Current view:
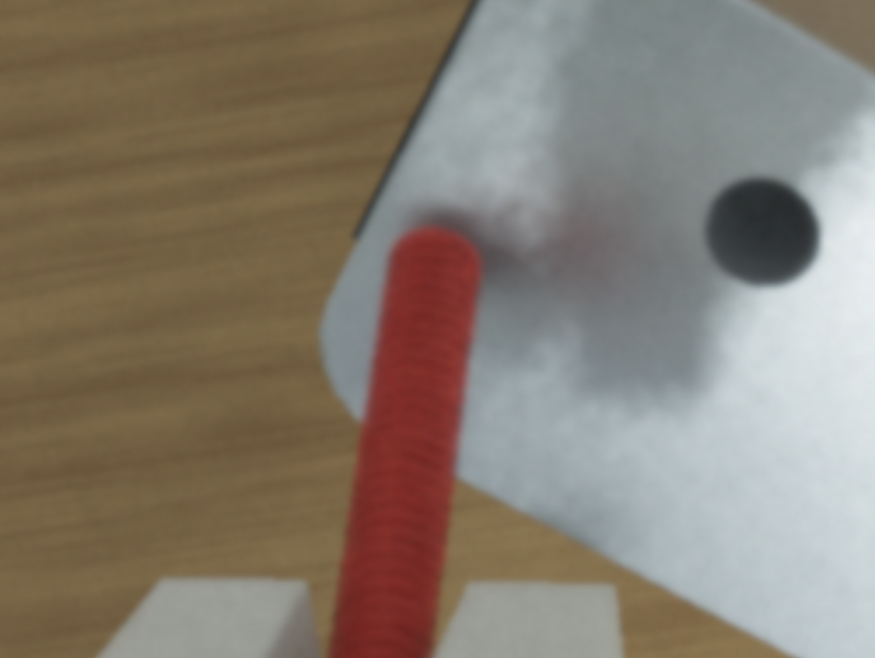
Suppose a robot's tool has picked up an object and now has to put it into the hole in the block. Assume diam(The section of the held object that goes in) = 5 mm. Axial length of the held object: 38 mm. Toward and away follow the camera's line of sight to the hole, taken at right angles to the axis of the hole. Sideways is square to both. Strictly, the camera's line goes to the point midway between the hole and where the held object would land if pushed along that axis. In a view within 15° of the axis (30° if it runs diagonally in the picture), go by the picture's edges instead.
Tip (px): (435,259)
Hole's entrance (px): (763,233)
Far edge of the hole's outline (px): (737,281)
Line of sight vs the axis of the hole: 23°
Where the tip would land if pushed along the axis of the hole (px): (439,253)
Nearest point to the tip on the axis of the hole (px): (761,239)
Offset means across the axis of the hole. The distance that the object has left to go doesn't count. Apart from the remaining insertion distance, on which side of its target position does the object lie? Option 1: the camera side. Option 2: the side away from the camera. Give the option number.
2
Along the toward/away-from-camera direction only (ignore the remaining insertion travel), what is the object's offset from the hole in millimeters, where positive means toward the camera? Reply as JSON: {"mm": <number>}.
{"mm": -10.0}
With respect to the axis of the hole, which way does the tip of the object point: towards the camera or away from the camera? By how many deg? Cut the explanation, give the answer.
Towards, 15°
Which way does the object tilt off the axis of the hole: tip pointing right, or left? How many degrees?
Left, 14°
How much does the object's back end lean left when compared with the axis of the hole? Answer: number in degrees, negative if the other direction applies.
-14
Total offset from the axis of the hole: 17.7 mm
